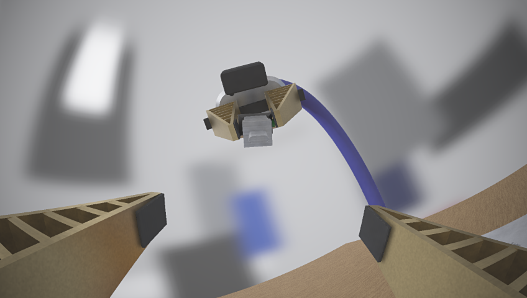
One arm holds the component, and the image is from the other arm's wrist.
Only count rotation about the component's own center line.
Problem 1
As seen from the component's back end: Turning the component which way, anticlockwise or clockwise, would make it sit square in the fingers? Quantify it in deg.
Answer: Clockwise, 14°
